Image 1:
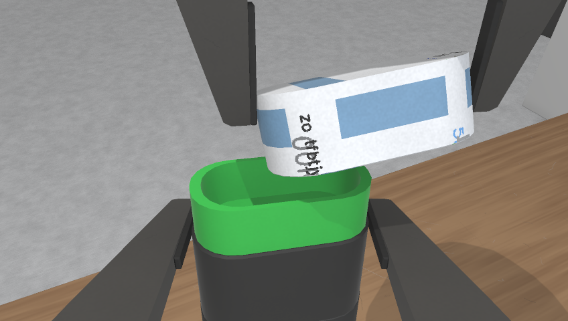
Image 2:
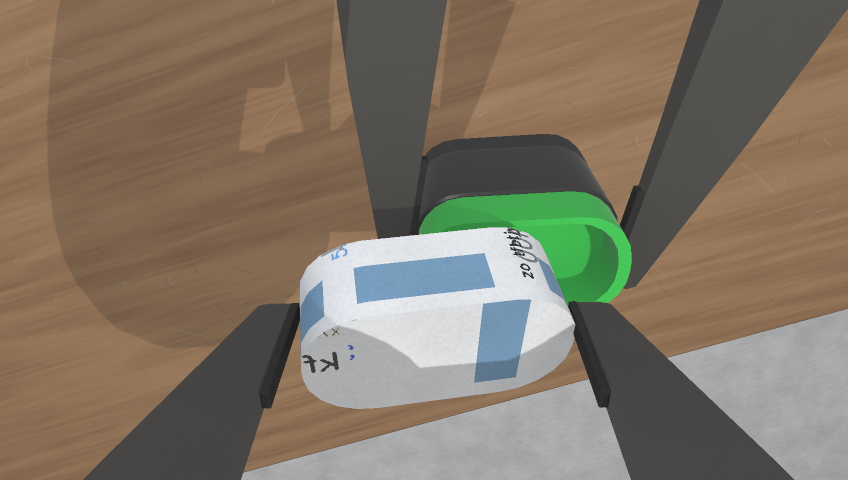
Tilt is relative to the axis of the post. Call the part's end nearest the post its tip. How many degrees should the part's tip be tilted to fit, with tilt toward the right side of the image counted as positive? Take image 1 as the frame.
-13°
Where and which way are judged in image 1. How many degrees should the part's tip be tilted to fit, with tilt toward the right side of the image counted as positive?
-13°
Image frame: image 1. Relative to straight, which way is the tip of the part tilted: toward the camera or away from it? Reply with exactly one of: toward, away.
toward
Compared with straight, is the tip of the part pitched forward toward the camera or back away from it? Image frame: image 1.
The tip is pitched forward toward the camera.
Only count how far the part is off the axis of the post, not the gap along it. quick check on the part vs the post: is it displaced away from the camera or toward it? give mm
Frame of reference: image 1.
away from the camera, 4.7 mm
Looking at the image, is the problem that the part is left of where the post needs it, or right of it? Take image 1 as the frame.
It's right of it.
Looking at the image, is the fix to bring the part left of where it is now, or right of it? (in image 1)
The fix is to bring it left.
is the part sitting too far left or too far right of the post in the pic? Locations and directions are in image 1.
too far right
